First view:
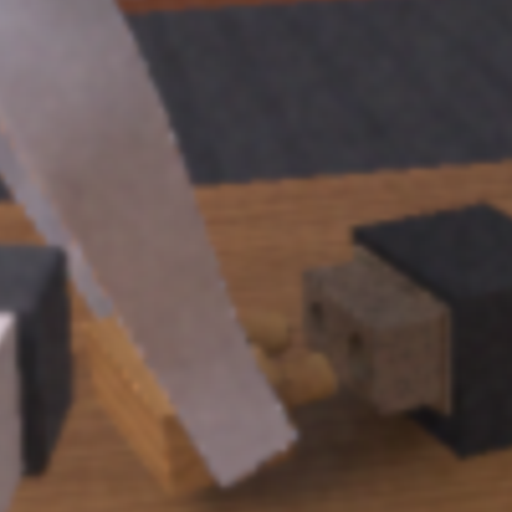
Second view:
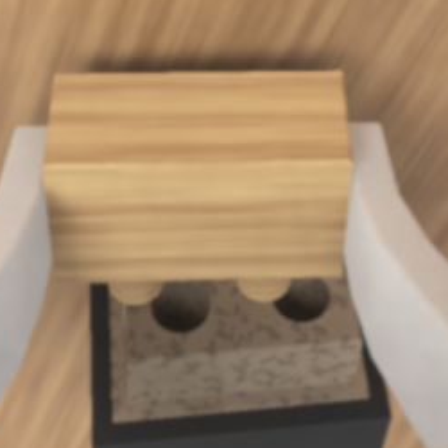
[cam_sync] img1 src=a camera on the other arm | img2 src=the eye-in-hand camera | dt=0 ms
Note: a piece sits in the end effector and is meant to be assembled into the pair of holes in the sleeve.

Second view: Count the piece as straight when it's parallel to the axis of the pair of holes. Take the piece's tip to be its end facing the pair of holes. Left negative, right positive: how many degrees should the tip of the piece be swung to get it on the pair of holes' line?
-2.8°

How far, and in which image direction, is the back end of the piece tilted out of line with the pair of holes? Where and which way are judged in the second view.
2.8° to the left

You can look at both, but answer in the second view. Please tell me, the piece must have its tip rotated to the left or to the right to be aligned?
To the left.

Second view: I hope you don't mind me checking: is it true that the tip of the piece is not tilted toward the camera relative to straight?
No

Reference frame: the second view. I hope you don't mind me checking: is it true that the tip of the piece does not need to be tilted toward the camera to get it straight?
Yes

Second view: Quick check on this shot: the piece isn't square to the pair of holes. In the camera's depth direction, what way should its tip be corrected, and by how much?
Away from the camera, 4.3°

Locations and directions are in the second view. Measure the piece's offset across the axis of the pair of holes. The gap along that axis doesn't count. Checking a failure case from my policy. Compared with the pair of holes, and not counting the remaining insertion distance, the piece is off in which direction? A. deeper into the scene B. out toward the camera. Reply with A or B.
B

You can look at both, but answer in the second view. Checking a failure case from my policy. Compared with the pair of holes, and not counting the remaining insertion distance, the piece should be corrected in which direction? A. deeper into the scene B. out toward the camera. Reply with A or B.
A

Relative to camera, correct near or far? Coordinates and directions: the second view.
Far

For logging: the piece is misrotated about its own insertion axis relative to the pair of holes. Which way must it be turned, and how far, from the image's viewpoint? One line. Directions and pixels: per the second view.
counterclockwise 5.0 degrees

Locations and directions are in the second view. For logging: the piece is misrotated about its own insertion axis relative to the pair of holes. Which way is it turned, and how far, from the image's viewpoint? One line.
clockwise 5.0 degrees

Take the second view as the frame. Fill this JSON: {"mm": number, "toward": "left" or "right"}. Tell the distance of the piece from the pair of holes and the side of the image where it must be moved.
{"mm": 6, "toward": "right"}

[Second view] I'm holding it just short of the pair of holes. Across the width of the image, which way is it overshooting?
To the left.

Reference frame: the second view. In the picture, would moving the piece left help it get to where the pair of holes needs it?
No
